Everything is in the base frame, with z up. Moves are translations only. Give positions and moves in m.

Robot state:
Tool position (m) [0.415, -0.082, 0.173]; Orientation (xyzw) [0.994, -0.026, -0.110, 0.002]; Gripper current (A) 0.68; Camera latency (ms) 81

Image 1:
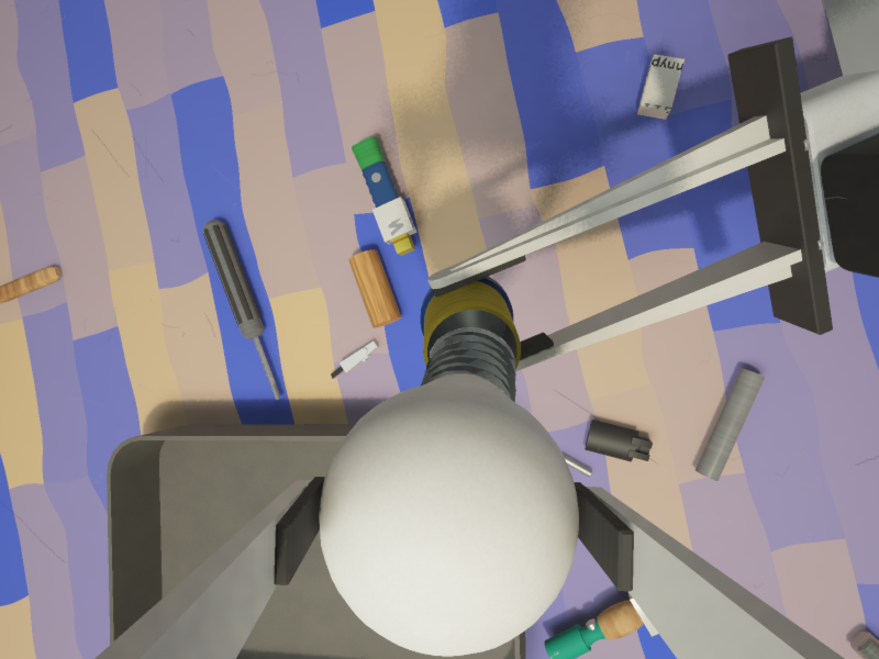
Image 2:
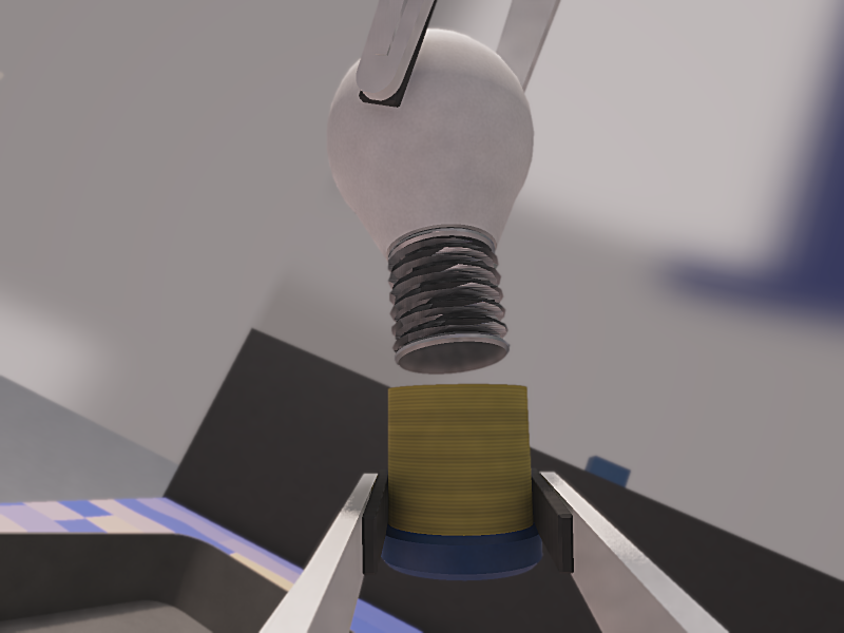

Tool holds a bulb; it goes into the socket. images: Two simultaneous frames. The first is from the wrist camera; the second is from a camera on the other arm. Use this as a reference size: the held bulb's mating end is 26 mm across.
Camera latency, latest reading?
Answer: 81 ms
